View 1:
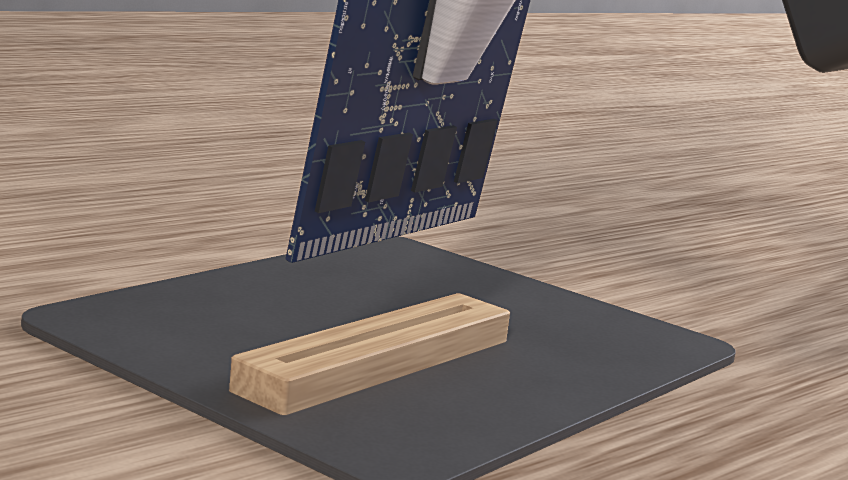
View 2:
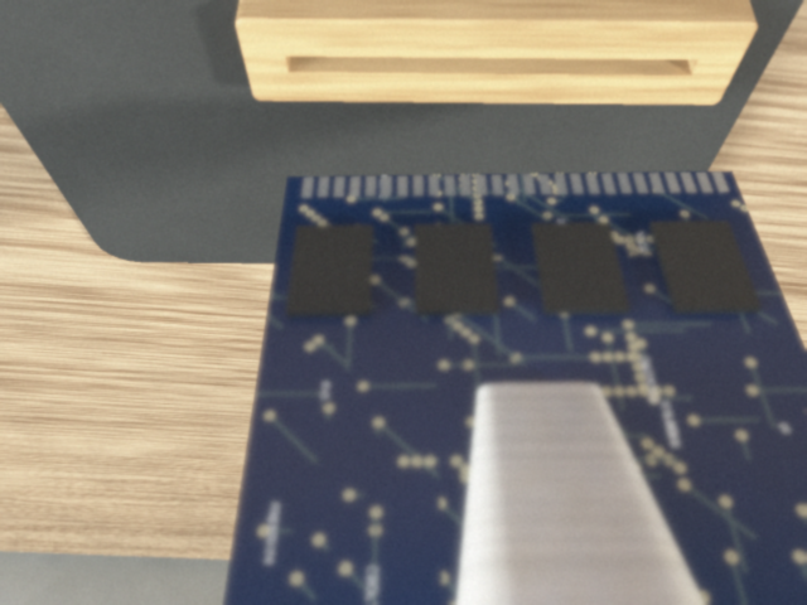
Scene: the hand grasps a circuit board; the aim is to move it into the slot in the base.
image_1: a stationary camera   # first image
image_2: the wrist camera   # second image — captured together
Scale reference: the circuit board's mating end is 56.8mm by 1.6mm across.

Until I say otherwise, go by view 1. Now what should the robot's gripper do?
Swing the circuit board's rear end 7° left and 6° to the far side, pivoting on its leading end. Move the circuit board 0.9 mm right and 1.1 mm to the far side. Then slide it straight in.
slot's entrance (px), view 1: (381, 331)
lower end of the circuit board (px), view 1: (387, 237)
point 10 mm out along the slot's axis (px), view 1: (386, 284)
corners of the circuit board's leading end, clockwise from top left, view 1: (288, 259), (466, 215), (472, 218), (294, 263)
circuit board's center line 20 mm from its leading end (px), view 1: (408, 143)
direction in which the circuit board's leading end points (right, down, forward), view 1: [-0.22, 0.90, 0.37]
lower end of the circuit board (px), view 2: (507, 177)
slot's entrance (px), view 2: (490, 65)
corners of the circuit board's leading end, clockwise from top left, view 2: (293, 175), (725, 170), (720, 179), (295, 184)
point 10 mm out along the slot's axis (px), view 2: (493, 118)
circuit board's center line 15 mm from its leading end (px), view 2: (519, 265)
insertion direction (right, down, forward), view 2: [0.02, -0.87, 0.49]
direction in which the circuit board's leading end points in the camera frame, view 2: [0.00, -0.79, 0.62]
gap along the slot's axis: 20.1 mm
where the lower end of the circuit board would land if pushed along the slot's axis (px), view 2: (500, 66)
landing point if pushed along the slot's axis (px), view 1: (377, 332)
